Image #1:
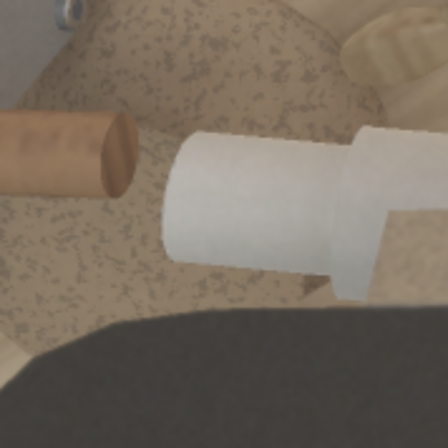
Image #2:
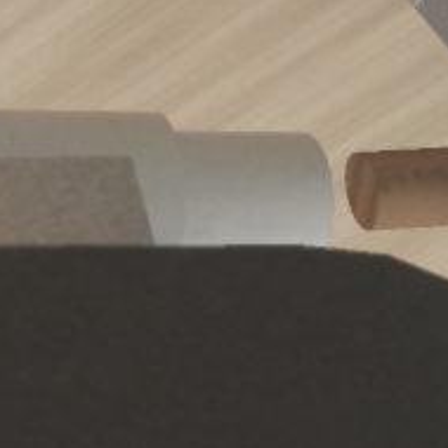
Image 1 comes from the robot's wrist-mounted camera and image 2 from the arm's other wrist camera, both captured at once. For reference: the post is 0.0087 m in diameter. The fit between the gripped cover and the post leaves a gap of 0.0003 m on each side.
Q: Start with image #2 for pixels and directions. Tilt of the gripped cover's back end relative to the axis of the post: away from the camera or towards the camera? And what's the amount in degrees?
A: Towards, 3 degrees

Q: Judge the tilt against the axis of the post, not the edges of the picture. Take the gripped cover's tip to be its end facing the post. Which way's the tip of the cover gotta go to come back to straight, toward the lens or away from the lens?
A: Toward

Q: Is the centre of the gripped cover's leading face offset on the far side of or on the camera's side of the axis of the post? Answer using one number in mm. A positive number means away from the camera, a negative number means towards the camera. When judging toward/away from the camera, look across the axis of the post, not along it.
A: -3.7

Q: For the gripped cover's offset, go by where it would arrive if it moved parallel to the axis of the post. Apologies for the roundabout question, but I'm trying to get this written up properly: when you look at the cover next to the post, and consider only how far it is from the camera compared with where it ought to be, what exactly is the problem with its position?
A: It's too close to the camera

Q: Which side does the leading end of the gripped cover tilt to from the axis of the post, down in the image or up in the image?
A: Down

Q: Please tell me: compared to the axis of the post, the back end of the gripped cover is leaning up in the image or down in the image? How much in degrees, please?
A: Up, 3 degrees
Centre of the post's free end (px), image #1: x=120, y=155
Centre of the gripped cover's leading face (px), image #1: x=185, y=195
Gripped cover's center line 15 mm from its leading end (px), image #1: x=333, y=209
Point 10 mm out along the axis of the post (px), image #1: x=216, y=158
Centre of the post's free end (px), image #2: x=361, y=191
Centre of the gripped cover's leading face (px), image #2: x=309, y=190
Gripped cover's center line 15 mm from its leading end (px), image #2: x=178, y=190
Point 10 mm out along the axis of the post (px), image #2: x=275, y=196
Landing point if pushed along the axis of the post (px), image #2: x=374, y=186
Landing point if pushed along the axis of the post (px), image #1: x=114, y=193
